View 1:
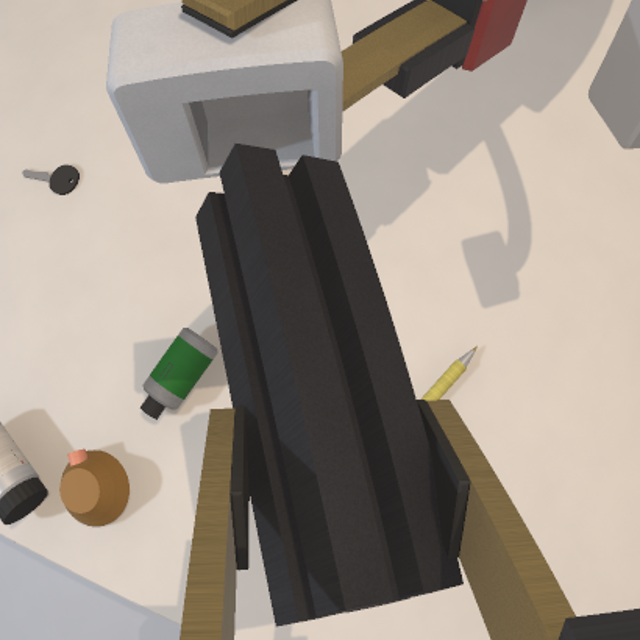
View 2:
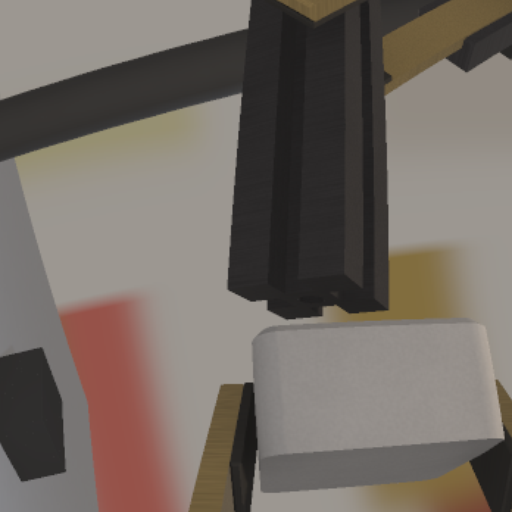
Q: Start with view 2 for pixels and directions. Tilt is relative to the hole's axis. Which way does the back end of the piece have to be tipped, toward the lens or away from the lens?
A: Away from the lens
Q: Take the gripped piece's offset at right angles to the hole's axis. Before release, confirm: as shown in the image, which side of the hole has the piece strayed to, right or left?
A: Left
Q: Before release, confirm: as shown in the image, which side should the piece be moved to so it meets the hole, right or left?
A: Right
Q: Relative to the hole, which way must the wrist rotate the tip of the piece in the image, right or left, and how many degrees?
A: Right, 7.4 degrees
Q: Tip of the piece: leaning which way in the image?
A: Left
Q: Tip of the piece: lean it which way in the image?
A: Right
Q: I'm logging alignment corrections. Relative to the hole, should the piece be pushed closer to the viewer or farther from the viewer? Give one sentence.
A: It should be pushed farther from the viewer.
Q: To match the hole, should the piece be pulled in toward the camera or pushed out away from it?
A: Pushed out
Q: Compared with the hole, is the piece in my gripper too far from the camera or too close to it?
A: It's too close to the camera.
